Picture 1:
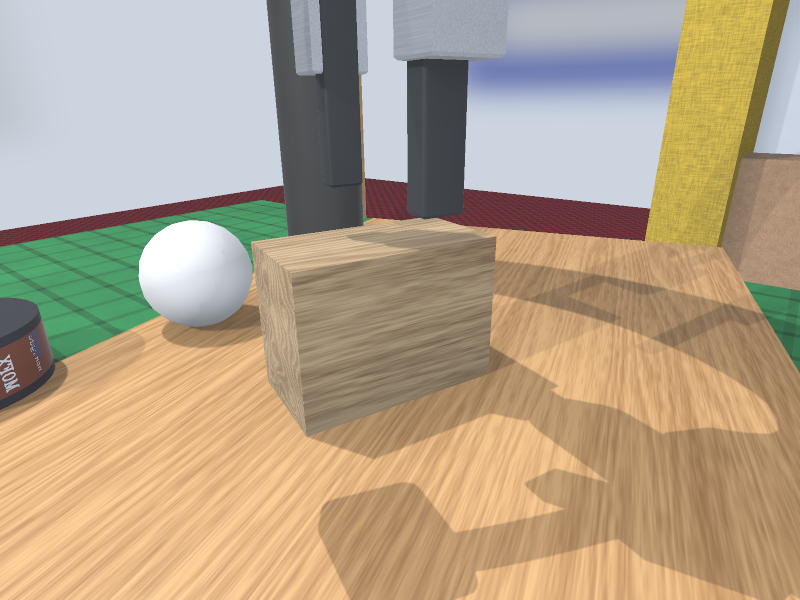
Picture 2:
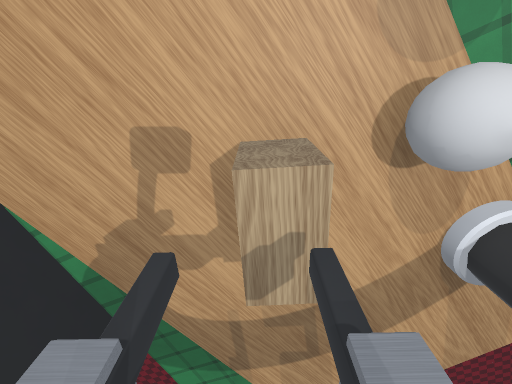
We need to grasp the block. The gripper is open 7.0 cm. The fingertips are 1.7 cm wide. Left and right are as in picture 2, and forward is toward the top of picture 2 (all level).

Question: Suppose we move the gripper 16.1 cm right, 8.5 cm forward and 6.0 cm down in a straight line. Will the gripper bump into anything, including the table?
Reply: Yes
